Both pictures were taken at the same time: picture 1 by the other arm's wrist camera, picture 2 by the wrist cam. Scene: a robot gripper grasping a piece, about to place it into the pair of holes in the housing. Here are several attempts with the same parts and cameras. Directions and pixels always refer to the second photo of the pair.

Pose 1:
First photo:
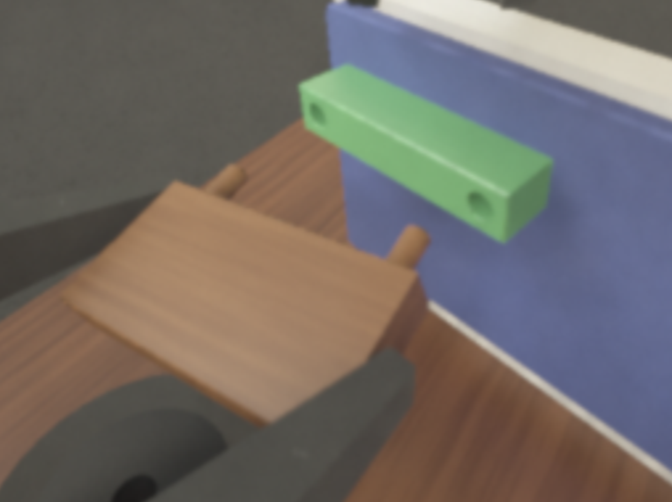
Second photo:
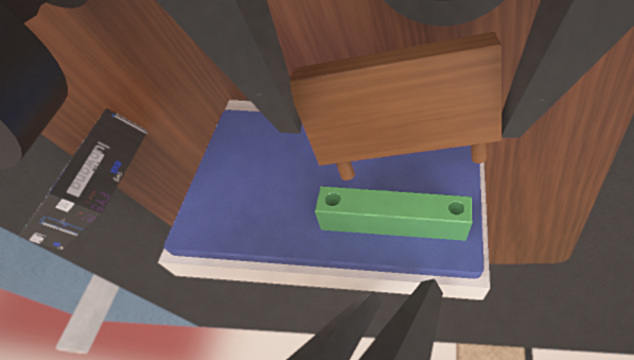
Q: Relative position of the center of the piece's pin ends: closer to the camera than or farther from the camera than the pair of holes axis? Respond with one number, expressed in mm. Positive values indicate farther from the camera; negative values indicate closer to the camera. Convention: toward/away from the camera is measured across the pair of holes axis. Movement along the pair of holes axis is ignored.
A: 6
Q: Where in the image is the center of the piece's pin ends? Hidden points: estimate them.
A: [412, 168]
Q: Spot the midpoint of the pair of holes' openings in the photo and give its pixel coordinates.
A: [394, 203]

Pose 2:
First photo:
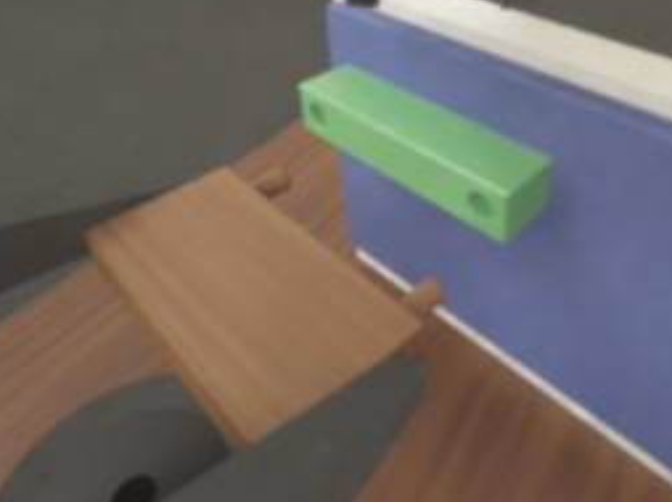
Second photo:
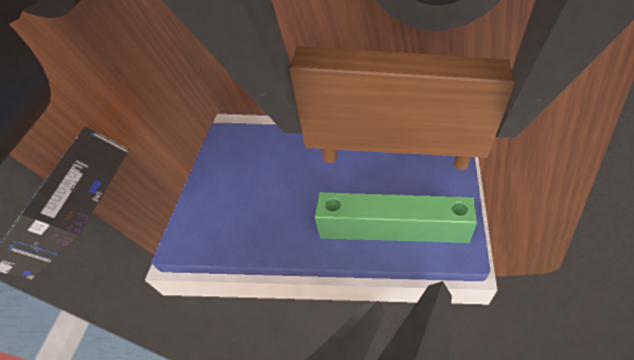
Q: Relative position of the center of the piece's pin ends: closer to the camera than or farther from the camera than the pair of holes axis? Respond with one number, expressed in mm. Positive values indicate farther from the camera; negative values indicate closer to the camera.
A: 11
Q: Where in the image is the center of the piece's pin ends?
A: [395, 162]
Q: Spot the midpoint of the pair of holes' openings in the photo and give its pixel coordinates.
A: [396, 206]

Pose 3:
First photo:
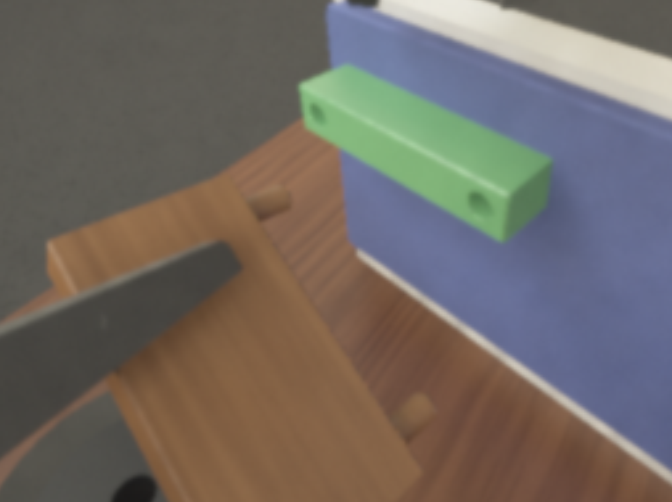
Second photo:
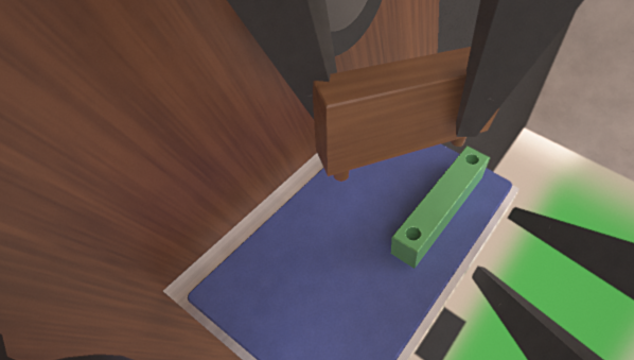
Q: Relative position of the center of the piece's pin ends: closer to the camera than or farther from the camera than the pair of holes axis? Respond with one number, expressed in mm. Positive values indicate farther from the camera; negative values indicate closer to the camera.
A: -3
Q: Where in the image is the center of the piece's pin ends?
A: [402, 158]
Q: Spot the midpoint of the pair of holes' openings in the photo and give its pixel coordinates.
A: [444, 193]

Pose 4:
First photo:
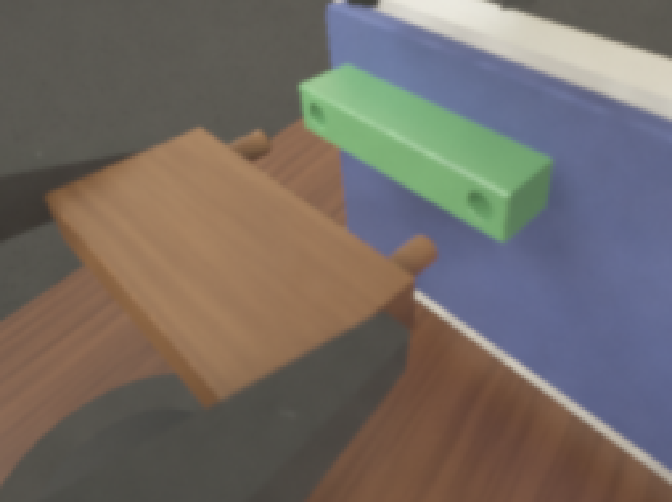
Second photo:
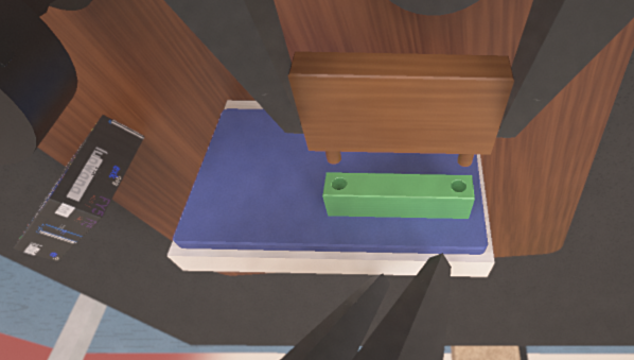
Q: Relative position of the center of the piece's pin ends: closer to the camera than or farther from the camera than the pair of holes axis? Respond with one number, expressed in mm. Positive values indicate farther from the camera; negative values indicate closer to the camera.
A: 0
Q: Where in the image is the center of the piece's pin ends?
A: [399, 160]
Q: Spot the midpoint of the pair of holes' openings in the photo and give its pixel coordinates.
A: [398, 184]

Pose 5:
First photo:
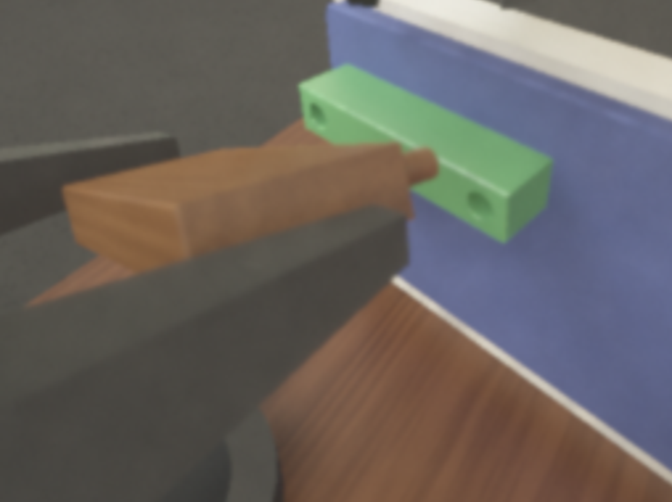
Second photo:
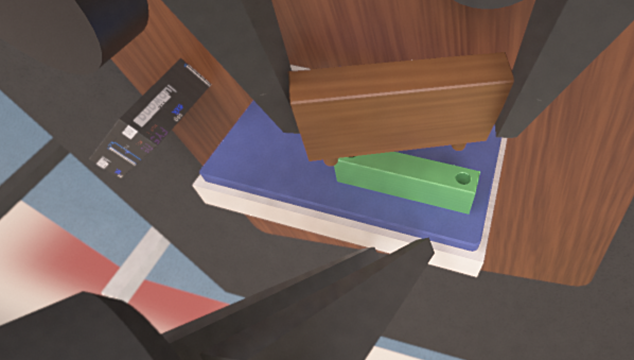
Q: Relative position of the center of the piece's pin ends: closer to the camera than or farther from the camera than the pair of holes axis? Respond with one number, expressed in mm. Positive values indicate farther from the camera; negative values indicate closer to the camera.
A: -6
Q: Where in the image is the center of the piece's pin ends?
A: [395, 153]
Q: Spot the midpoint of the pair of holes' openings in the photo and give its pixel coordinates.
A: [406, 164]

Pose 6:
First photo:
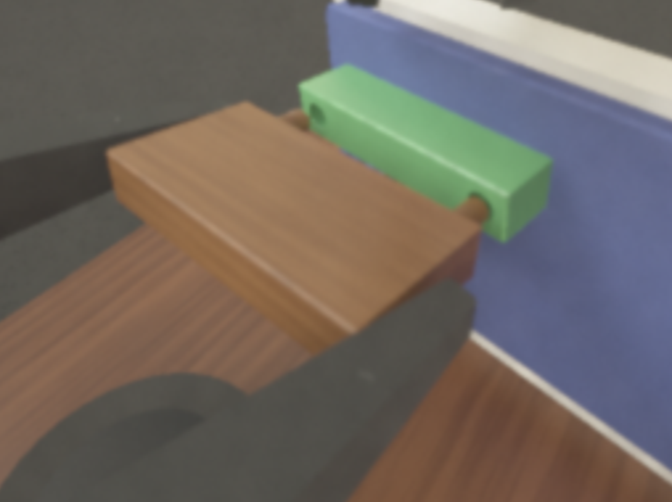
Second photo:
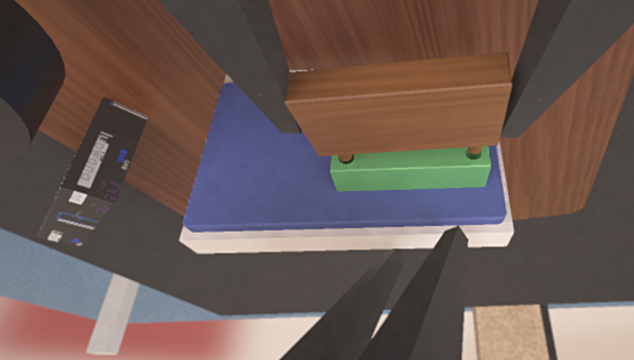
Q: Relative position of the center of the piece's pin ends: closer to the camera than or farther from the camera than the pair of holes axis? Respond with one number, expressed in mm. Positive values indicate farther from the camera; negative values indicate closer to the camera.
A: 0
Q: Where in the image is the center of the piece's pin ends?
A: [408, 152]
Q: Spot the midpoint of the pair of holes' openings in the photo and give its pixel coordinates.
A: [409, 155]
